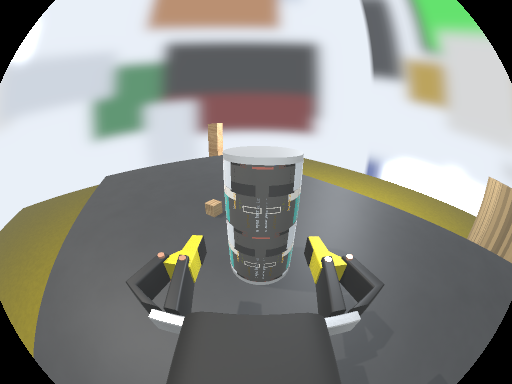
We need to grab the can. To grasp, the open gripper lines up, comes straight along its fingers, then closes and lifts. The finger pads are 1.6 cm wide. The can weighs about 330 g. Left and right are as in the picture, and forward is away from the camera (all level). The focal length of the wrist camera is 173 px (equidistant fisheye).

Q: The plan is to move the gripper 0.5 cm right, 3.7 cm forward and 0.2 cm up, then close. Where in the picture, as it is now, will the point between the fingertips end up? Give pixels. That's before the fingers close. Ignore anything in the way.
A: [261, 218]

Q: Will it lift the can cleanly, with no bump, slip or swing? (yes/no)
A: yes
